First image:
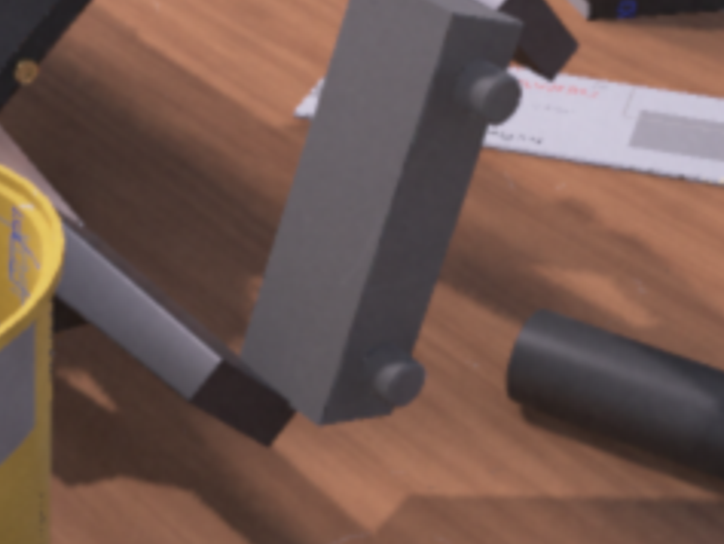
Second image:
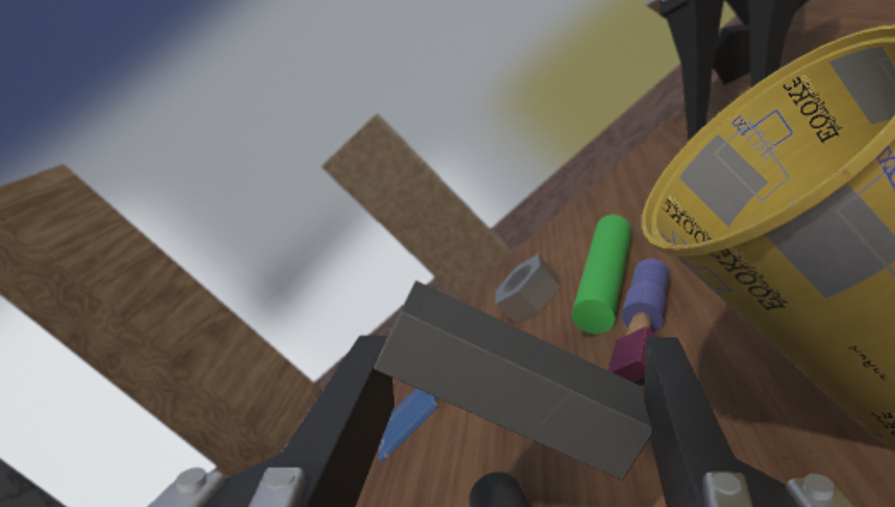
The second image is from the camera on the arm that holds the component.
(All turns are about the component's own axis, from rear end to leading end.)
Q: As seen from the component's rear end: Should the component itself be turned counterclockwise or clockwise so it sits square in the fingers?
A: counterclockwise

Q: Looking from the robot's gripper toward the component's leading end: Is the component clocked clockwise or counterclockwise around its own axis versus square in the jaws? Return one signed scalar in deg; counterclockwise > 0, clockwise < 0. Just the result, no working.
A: -28

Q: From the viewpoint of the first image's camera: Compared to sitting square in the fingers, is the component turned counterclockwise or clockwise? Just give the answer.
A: counterclockwise
